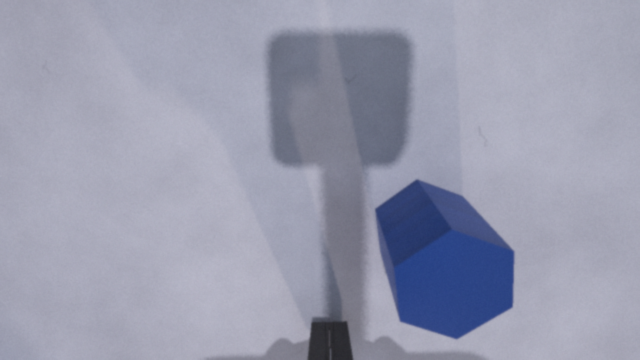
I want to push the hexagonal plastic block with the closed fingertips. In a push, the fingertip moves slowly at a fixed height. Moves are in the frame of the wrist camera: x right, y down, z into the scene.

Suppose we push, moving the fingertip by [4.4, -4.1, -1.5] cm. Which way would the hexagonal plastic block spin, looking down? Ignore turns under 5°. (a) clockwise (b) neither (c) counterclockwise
c

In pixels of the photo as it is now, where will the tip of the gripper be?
[441, 250]

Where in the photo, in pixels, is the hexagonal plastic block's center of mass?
[434, 251]

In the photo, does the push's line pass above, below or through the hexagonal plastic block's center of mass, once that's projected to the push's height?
Below it
